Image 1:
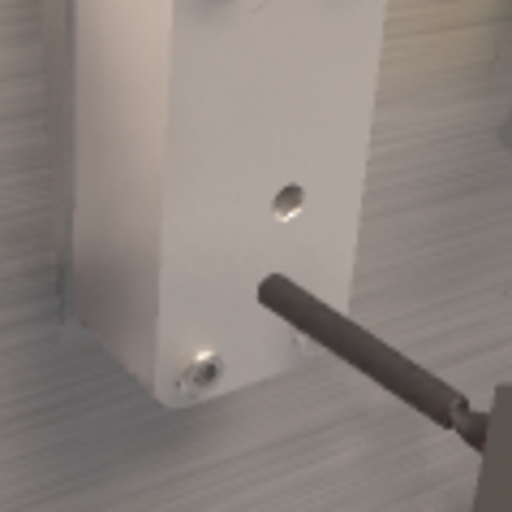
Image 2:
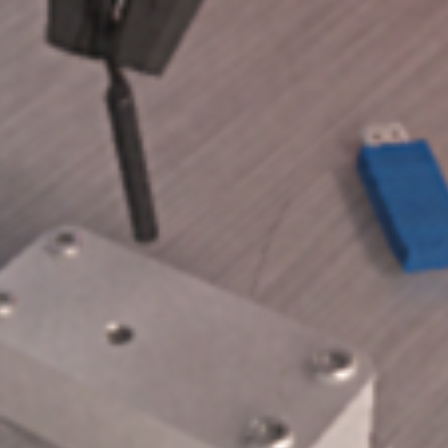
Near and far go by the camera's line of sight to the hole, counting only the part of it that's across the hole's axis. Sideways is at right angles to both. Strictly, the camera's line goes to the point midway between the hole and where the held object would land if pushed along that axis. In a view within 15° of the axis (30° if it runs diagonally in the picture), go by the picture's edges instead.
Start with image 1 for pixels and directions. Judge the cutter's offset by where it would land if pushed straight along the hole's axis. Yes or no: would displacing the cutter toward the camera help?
No
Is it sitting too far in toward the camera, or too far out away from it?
Too far in toward the camera
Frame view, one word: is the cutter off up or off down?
down
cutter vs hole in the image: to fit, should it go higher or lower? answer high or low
high
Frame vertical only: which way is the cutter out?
Toward the bottom
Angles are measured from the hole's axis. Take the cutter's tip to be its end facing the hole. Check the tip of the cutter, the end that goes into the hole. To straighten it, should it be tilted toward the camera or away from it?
Away from it
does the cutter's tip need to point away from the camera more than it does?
yes
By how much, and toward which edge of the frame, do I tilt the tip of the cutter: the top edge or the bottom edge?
5.7° toward the top edge
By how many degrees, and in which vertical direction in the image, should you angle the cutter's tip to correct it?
5.7° up
